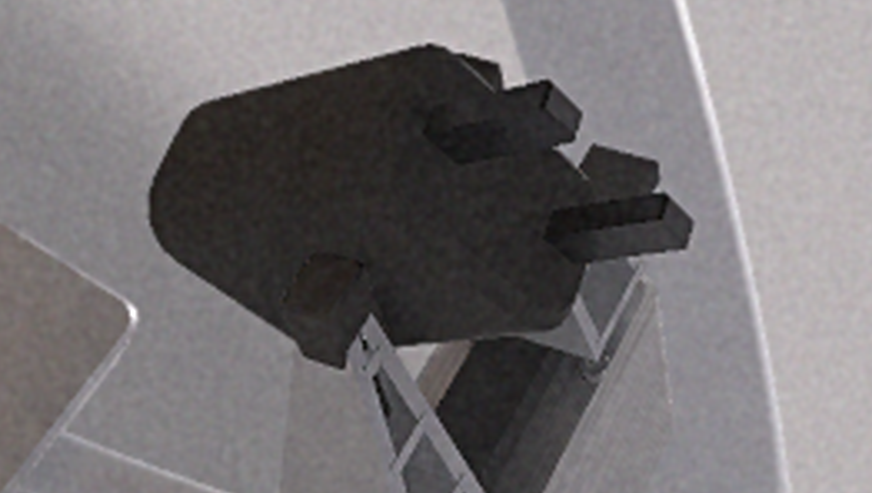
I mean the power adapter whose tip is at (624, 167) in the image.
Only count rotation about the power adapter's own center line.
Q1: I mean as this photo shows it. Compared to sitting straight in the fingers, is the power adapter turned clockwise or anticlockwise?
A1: anticlockwise
